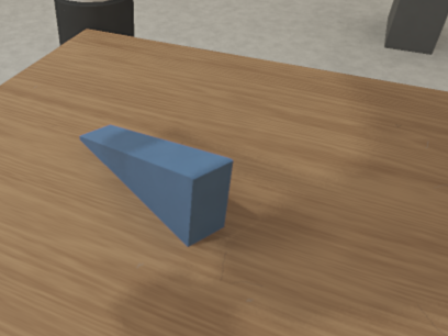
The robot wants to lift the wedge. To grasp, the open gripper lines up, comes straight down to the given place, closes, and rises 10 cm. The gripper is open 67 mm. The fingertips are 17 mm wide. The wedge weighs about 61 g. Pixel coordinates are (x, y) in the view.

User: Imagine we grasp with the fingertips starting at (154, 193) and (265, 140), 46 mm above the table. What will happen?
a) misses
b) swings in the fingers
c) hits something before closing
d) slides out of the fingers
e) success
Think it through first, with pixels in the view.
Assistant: Way in: clear.
Between the pads: nothing. They close 2 mm short of it.
Answer: a
